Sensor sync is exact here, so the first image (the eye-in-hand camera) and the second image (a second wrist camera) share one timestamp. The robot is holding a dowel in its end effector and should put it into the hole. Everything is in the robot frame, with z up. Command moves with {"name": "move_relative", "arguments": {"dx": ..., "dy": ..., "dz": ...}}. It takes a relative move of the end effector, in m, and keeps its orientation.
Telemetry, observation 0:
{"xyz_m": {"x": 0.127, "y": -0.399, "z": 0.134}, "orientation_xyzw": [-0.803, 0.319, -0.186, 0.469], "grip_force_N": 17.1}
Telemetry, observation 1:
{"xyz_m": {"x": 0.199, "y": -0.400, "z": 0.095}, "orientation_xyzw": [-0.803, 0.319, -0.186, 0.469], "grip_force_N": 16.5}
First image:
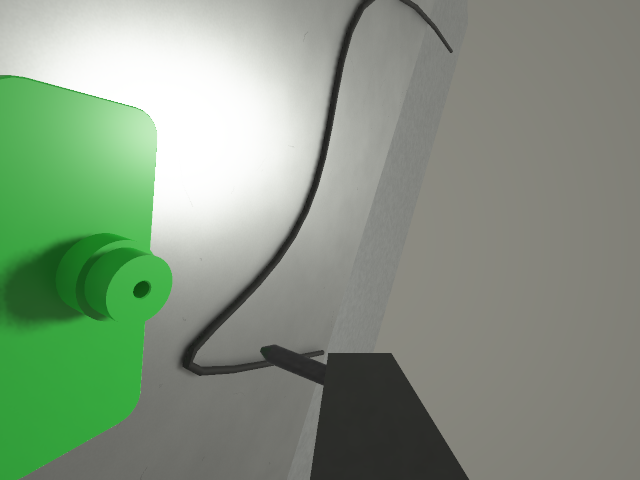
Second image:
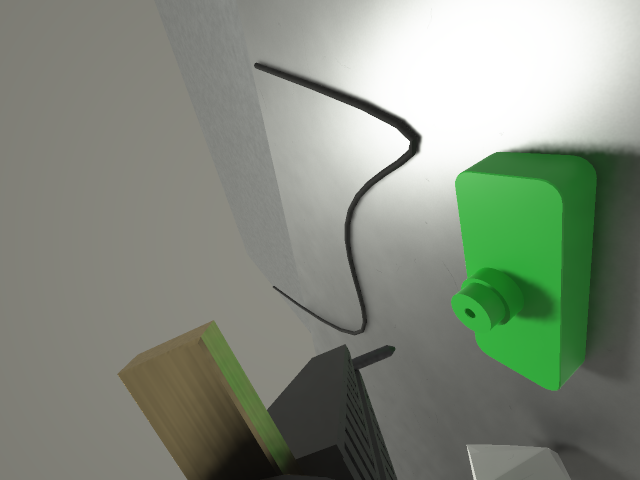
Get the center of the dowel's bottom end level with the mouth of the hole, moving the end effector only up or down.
{"name": "move_relative", "arguments": {"dx": 0.000, "dy": 0.000, "dz": -0.036}}
